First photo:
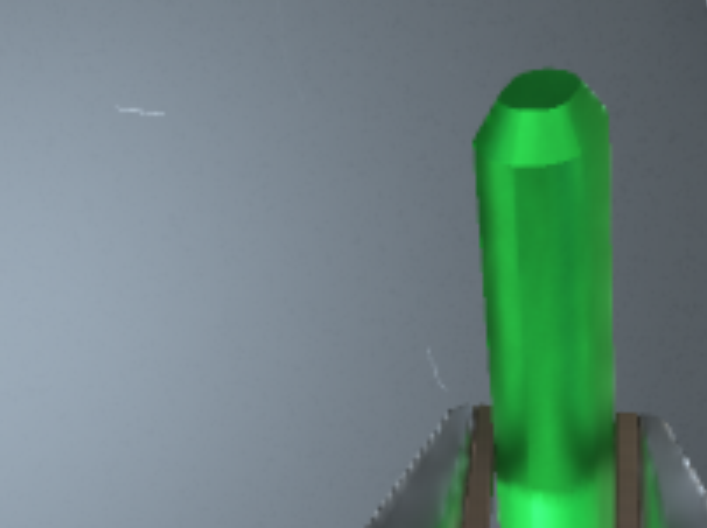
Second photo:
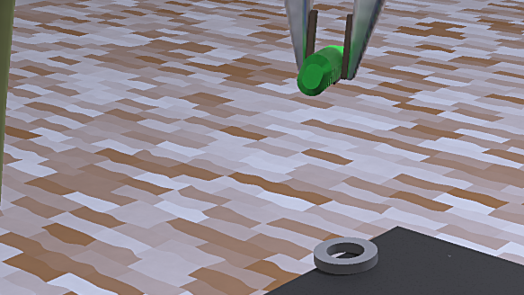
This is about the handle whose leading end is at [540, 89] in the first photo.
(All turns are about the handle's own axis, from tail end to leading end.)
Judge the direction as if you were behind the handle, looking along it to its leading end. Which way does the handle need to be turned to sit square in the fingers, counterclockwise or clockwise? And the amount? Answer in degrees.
17° clockwise

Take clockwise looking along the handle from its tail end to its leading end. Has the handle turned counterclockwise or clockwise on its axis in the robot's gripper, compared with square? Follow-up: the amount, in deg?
17° counterclockwise

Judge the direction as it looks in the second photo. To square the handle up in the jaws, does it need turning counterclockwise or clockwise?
counterclockwise

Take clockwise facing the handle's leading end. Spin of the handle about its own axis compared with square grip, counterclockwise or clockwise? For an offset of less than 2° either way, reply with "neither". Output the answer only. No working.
clockwise
